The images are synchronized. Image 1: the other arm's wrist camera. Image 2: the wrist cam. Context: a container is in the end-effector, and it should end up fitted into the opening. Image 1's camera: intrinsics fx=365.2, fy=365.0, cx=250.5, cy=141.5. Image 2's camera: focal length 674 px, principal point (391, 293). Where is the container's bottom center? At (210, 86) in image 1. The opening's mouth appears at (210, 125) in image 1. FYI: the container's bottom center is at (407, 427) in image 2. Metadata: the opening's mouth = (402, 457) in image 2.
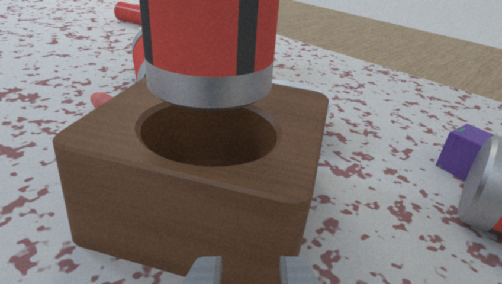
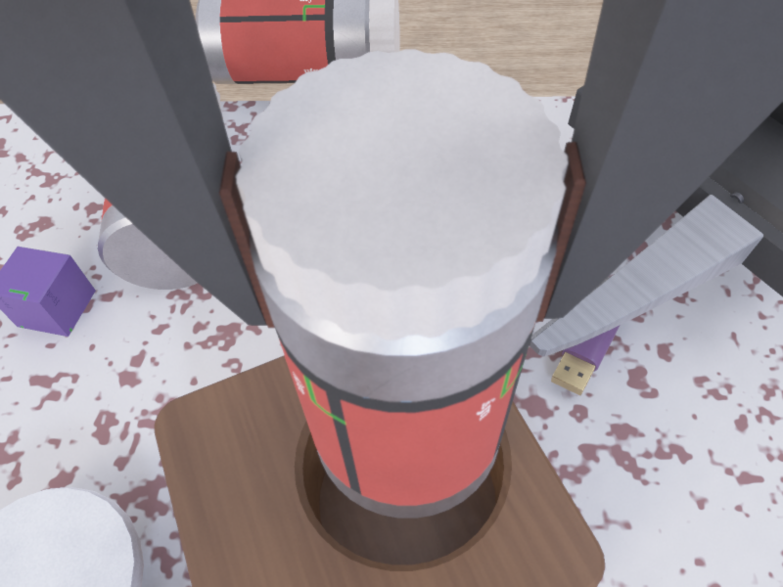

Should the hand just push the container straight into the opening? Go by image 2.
Yes. It's lined up and straight, so slide it straight in.
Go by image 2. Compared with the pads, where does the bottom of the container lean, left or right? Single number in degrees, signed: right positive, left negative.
0
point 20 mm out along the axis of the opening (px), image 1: (212, 80)
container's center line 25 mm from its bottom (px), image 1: (210, 20)
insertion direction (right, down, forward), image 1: [-0.10, 0.86, 0.50]
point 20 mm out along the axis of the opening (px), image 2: (398, 427)
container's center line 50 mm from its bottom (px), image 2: (405, 330)
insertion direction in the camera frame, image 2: [0.06, 0.57, 0.82]
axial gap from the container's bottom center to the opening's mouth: 18.2 mm
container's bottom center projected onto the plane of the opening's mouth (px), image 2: (409, 454)
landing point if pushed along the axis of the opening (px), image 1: (208, 128)
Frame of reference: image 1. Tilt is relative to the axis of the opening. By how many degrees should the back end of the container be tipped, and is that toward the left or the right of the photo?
2°, toward the right.
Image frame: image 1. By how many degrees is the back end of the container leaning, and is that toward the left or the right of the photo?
2°, toward the left.
